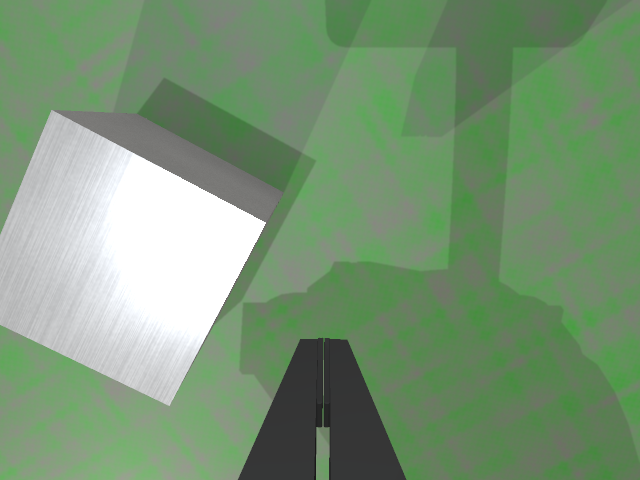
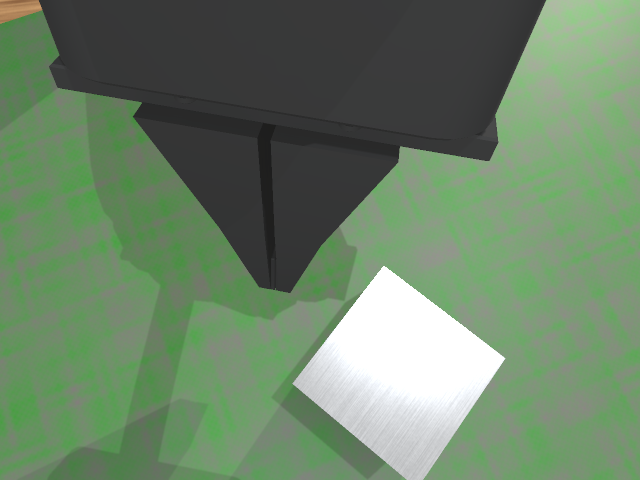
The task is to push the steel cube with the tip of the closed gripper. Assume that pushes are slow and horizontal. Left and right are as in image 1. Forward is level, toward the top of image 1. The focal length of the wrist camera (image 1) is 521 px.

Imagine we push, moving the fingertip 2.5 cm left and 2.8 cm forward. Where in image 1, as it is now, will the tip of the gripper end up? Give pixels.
(215, 237)

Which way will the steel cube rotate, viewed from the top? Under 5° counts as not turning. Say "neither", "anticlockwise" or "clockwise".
anticlockwise

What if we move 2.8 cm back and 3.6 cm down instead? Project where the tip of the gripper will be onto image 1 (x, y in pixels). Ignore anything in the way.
(324, 382)

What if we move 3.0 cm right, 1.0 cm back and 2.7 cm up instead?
(478, 459)

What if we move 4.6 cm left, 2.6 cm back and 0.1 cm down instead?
(144, 444)

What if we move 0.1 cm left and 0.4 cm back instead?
(320, 365)

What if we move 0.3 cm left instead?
(311, 349)
